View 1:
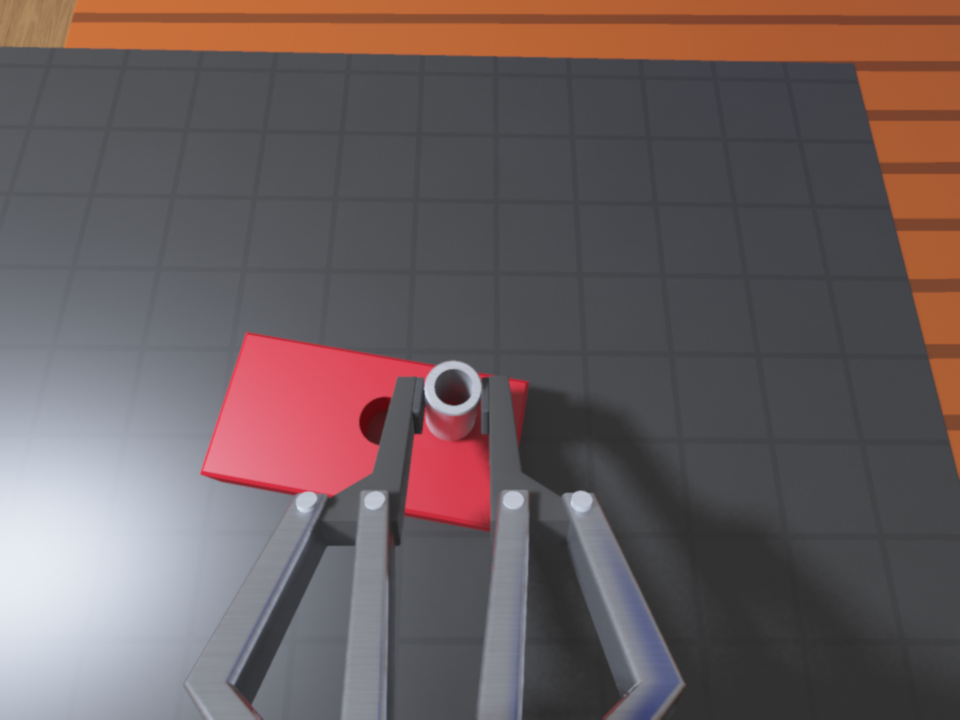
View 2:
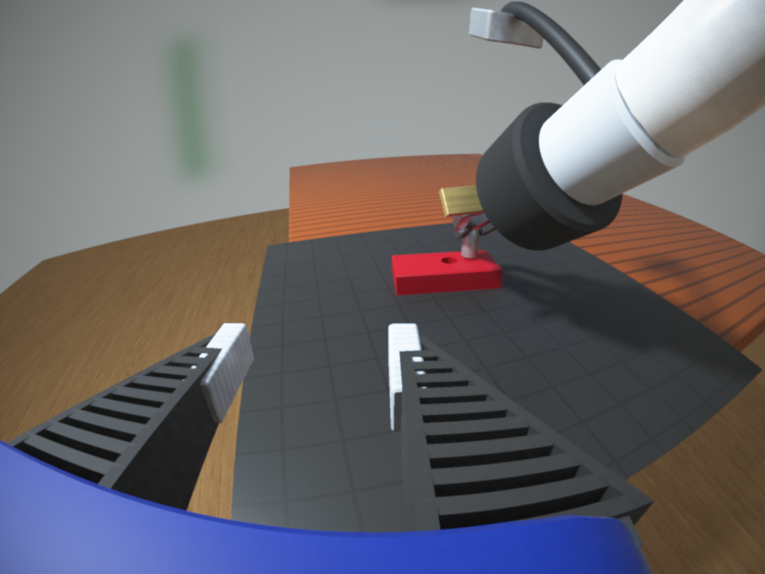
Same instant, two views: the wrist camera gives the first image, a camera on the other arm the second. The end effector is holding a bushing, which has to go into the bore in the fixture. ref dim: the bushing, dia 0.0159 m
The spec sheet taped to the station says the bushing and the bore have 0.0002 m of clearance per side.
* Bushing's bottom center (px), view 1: (450, 416)
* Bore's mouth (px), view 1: (384, 420)
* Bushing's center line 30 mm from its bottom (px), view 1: (453, 388)
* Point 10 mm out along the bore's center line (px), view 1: (379, 413)
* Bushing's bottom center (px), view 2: (469, 255)
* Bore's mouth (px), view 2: (449, 260)
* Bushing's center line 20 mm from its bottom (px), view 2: (471, 235)
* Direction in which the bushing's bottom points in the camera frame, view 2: [0.00, 0.91, 0.42]
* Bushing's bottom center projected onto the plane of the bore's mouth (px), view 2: (469, 257)
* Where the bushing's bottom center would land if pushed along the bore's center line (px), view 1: (450, 418)
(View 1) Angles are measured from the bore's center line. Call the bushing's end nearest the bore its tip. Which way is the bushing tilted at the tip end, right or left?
Left
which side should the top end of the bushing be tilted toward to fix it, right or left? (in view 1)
left
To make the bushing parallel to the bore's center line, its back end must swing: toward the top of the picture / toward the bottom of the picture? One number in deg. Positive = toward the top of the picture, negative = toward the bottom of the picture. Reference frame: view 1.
-1
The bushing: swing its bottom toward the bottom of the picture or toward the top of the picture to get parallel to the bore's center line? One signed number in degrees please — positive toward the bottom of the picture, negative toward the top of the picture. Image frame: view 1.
-1
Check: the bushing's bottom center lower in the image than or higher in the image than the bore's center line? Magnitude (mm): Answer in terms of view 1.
Higher, 1 mm
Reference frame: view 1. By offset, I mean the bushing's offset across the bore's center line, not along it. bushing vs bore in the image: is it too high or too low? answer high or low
high
